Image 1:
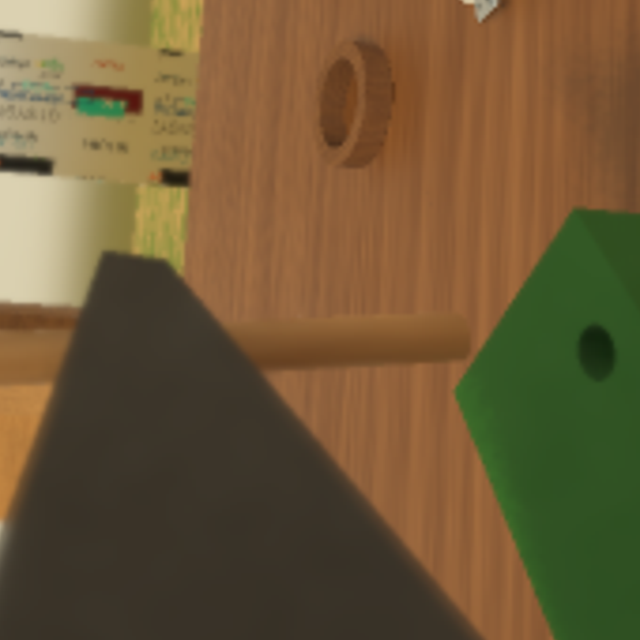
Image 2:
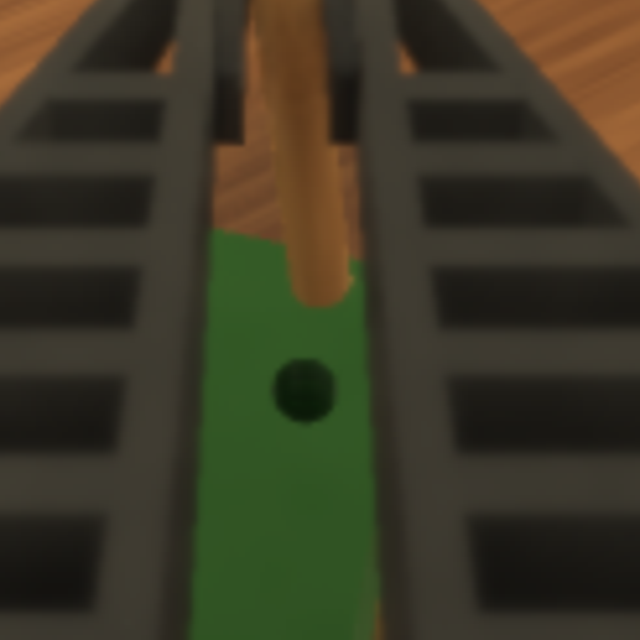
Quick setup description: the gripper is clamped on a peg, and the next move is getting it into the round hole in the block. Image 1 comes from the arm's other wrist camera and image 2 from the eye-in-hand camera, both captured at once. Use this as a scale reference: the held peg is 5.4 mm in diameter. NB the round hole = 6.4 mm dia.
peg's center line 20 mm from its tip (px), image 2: [303, 141]
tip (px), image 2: [320, 279]
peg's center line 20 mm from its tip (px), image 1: [285, 345]

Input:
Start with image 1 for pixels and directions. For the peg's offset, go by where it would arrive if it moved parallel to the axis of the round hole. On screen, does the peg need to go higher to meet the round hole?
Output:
No

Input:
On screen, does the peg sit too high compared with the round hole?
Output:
Yes

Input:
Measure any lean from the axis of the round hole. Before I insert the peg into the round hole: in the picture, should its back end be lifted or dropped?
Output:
Lifted

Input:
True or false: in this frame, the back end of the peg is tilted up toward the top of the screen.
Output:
False
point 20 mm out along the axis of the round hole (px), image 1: [434, 342]

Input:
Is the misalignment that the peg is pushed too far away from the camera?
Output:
No

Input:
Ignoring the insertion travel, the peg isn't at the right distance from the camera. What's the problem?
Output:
It's too close to the camera.
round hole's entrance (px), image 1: [596, 352]
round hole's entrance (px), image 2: [304, 389]
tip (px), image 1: [457, 336]
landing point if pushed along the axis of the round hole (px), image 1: [601, 345]
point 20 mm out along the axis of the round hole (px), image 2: [306, 260]
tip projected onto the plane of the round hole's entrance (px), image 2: [318, 393]

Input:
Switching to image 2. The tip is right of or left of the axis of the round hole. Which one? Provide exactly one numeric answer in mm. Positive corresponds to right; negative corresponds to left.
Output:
1

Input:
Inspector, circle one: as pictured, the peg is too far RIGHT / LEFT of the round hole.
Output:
Right
